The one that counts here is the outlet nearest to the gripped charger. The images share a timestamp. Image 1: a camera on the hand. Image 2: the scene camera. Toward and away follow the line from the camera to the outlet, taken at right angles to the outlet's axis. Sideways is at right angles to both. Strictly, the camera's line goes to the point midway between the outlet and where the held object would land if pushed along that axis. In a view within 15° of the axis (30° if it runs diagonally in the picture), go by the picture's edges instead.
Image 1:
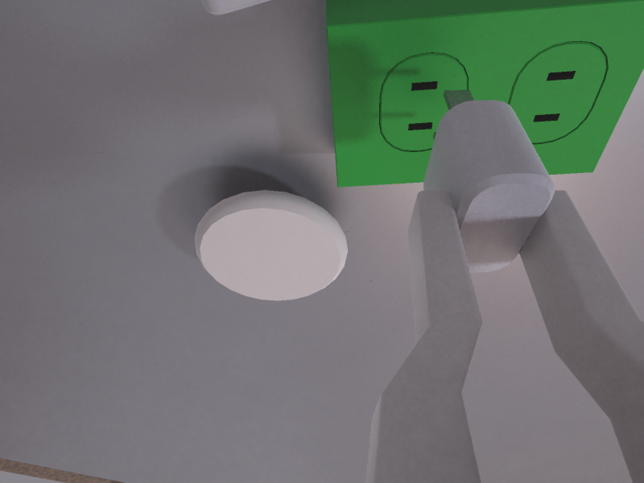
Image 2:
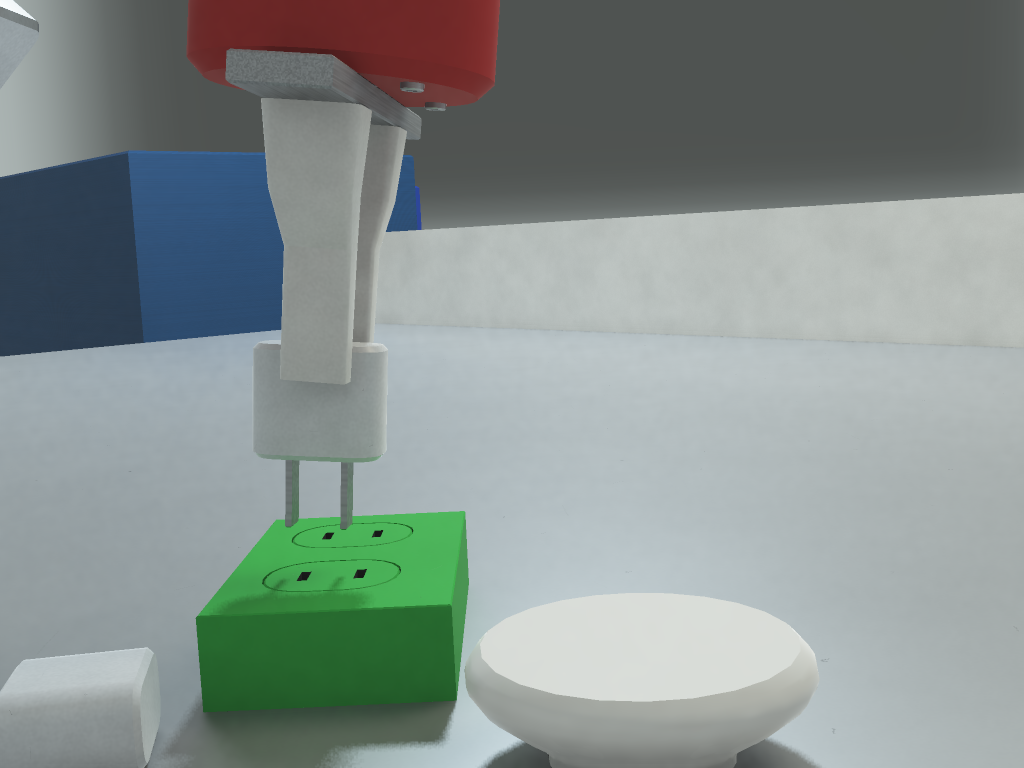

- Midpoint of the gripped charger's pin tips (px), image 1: (450, 113)
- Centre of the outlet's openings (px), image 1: (422, 107)
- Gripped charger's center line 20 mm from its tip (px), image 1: (468, 162)
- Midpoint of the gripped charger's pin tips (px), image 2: (319, 526)
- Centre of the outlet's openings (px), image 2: (332, 574)
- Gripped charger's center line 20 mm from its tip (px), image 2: (320, 440)
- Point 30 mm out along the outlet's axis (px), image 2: (323, 444)
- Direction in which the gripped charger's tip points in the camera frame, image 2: [-0.03, 0.99, 0.10]
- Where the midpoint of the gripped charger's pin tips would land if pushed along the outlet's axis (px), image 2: (322, 568)
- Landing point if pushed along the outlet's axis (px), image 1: (442, 95)

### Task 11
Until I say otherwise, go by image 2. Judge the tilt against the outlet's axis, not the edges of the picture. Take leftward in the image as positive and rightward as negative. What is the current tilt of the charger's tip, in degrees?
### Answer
4°

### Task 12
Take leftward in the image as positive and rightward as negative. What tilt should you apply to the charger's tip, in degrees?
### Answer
-4°

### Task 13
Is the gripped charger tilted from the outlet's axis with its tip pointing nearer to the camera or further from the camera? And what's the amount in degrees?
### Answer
0°

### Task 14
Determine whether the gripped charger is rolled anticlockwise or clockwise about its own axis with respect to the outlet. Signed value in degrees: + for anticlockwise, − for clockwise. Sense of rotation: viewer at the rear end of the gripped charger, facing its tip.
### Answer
-5

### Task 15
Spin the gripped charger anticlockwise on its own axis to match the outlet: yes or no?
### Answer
Yes

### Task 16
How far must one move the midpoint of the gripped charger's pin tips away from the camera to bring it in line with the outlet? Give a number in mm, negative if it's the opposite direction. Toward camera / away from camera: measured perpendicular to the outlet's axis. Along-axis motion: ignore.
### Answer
-5.9

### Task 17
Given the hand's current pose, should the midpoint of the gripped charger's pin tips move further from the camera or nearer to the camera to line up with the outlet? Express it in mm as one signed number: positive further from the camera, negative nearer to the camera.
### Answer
-5.9

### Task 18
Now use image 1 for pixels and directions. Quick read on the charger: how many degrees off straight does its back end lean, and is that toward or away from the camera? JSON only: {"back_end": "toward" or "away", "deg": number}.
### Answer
{"back_end": "away", "deg": 4}
